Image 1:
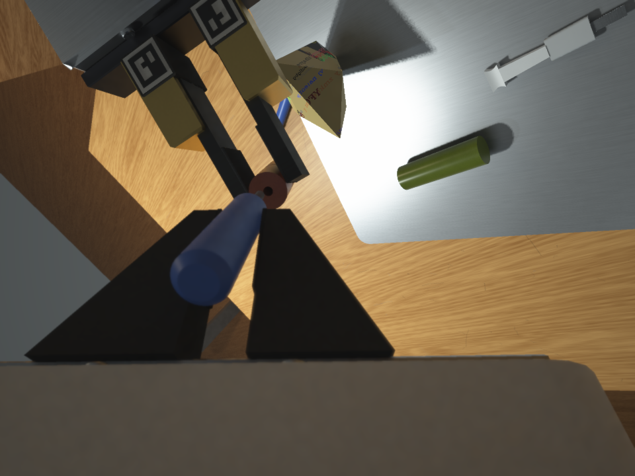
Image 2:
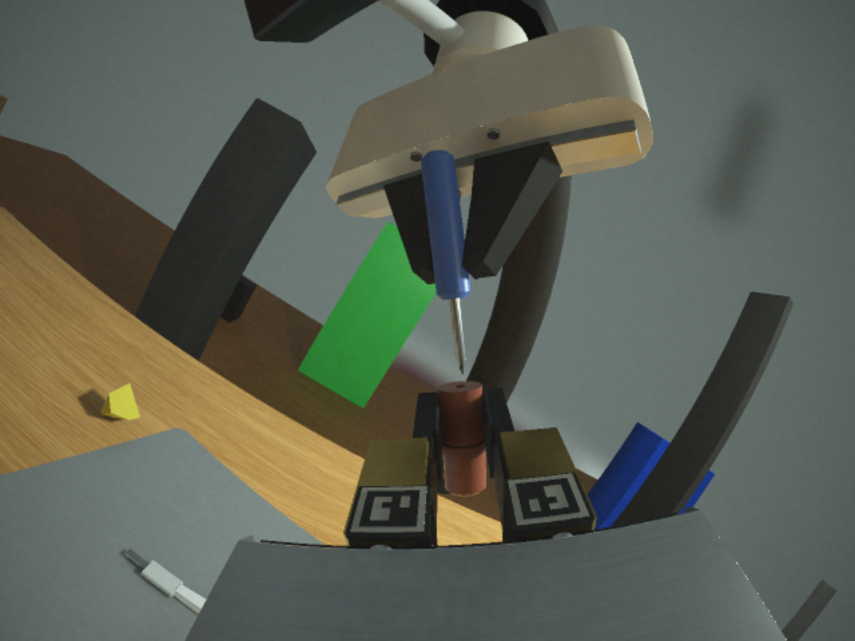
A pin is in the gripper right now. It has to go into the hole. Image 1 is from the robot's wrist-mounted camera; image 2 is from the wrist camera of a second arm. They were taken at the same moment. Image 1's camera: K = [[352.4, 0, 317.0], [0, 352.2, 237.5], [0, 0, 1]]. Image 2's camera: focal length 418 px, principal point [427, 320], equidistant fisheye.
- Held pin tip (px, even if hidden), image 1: [261, 192]
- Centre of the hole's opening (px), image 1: [268, 191]
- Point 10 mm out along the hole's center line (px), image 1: [263, 197]
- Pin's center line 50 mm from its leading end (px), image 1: [233, 233]
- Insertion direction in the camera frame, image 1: [0.04, -0.34, 0.94]
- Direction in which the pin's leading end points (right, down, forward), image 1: [0.00, -0.33, 0.94]
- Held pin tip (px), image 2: [462, 374]
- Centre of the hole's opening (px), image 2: [459, 386]
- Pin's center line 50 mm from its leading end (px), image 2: [446, 229]
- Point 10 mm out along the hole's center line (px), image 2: [458, 358]
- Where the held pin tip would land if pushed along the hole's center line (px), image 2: [463, 387]
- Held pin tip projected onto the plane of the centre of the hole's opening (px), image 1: [263, 189]
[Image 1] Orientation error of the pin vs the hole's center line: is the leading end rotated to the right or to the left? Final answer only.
Left
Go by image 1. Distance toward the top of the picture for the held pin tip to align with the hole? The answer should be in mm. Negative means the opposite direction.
-1
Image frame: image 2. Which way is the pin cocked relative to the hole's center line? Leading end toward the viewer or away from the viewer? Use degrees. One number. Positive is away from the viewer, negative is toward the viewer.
-1
